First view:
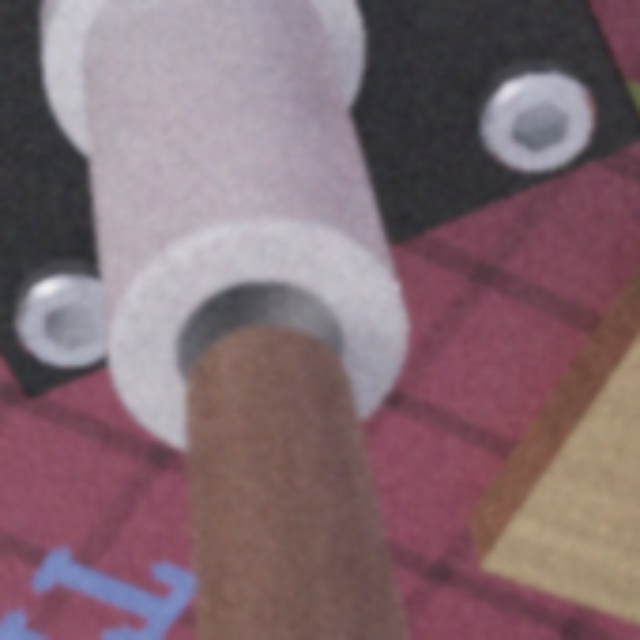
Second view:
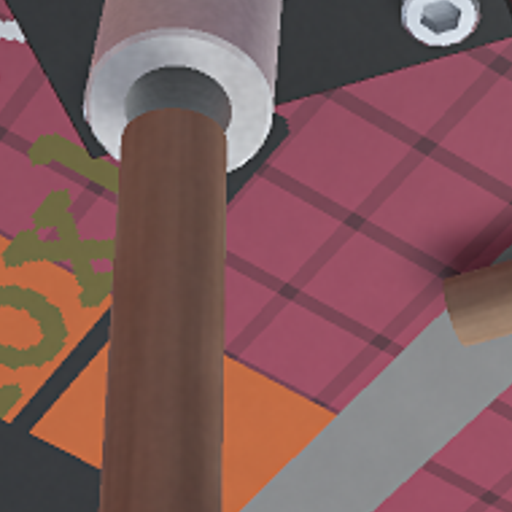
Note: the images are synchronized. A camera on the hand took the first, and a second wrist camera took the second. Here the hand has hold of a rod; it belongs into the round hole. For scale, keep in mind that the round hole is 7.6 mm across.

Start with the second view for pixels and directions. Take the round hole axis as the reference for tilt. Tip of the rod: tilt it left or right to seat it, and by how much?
Right by 5°
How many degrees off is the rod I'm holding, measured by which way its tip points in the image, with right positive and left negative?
-5°
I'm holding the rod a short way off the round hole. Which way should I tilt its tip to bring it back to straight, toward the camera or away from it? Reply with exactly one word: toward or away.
away
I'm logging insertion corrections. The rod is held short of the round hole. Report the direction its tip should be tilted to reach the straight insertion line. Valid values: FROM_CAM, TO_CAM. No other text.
FROM_CAM
